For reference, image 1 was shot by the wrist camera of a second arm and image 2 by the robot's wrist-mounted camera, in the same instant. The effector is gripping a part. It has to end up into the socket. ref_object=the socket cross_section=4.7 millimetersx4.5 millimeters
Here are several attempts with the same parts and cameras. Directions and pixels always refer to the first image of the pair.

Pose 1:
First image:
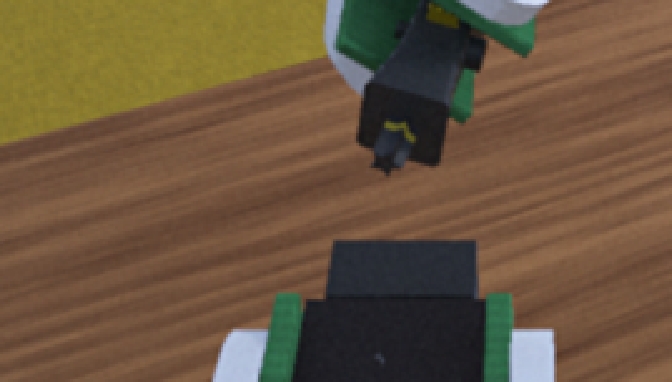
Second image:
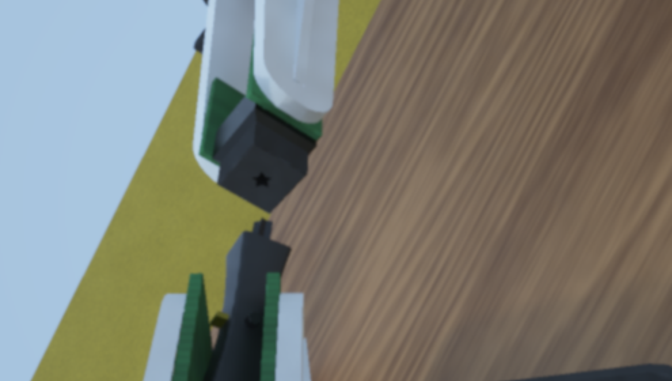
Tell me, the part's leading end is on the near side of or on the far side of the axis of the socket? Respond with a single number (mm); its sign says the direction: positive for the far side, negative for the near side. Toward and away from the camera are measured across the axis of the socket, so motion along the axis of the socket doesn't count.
-1

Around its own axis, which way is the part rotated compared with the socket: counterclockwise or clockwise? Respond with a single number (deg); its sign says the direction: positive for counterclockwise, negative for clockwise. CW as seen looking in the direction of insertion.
11
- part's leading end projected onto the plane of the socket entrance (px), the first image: (369, 280)
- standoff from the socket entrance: 19 mm

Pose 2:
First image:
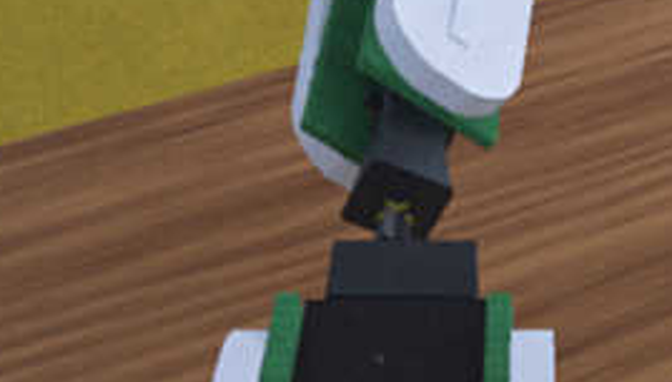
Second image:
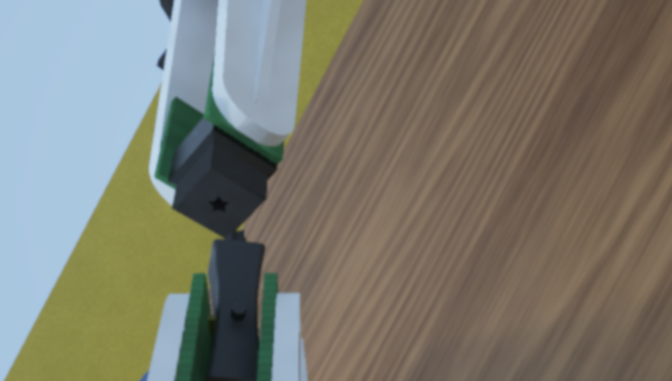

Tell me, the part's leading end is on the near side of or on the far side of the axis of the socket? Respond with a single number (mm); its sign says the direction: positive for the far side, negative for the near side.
4

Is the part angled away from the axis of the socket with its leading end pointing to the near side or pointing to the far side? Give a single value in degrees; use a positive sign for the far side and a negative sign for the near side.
-3

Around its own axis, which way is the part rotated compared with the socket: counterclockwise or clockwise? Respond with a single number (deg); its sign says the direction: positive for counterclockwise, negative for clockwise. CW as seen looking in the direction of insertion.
28
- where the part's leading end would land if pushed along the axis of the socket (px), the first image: (384, 310)
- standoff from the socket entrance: 10 mm

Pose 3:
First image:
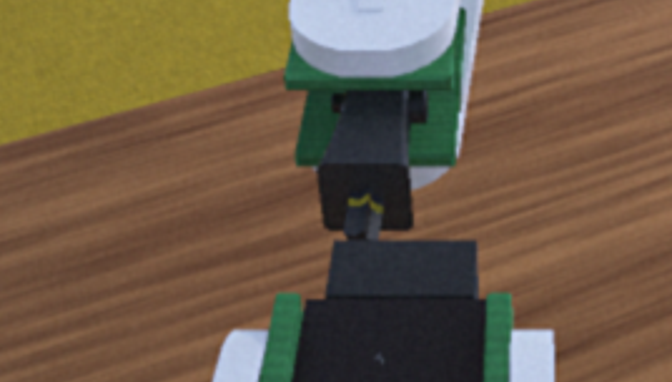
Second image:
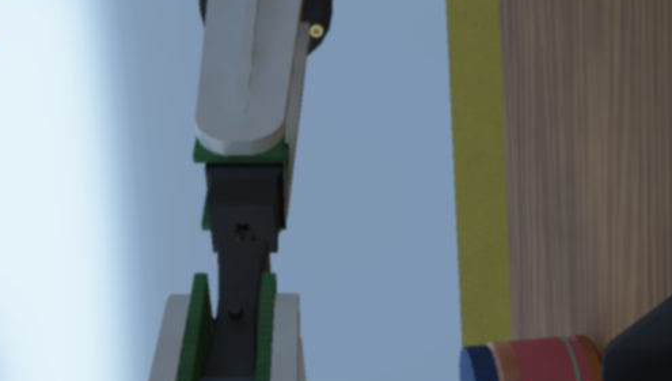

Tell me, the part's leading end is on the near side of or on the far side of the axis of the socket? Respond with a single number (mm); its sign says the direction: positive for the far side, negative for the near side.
3

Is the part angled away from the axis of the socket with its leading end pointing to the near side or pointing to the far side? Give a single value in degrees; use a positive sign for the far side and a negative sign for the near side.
0

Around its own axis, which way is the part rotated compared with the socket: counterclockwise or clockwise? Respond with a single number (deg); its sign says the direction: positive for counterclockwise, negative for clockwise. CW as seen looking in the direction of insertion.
0
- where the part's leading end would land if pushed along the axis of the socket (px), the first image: (351, 298)
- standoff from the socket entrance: 9 mm

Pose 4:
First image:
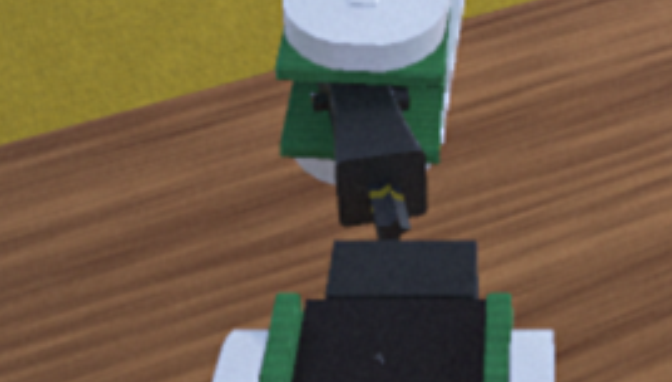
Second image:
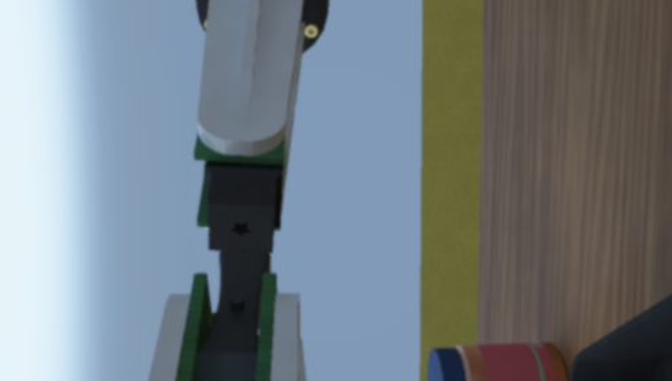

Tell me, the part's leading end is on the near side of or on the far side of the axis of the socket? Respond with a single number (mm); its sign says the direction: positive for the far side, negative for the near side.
3

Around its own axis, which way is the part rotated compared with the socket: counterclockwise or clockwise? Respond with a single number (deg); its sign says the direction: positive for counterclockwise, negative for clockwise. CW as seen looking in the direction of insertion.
1
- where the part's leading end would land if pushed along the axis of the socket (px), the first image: (384, 302)
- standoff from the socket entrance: 11 mm

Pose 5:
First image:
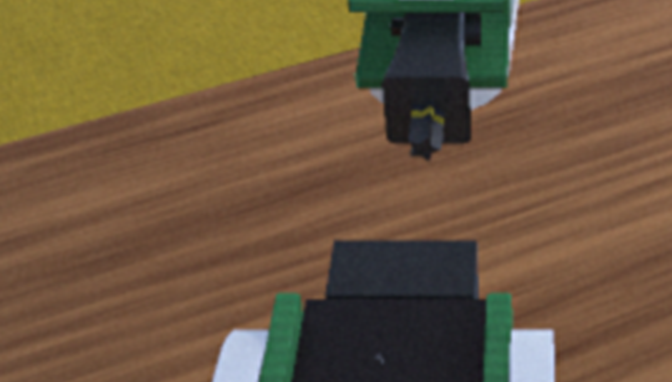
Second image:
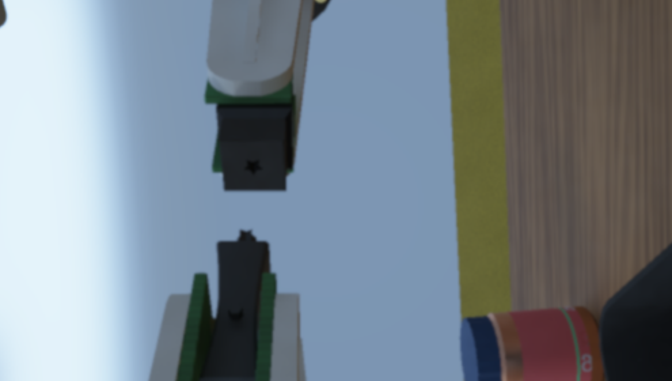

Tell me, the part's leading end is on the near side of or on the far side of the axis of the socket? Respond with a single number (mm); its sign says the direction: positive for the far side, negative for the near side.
0

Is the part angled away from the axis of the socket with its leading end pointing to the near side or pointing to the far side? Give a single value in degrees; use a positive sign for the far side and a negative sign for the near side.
0

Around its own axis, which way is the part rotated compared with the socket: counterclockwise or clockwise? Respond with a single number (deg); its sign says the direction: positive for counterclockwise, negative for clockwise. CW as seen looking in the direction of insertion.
0
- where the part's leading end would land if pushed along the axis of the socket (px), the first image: (409, 287)
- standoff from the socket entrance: 23 mm
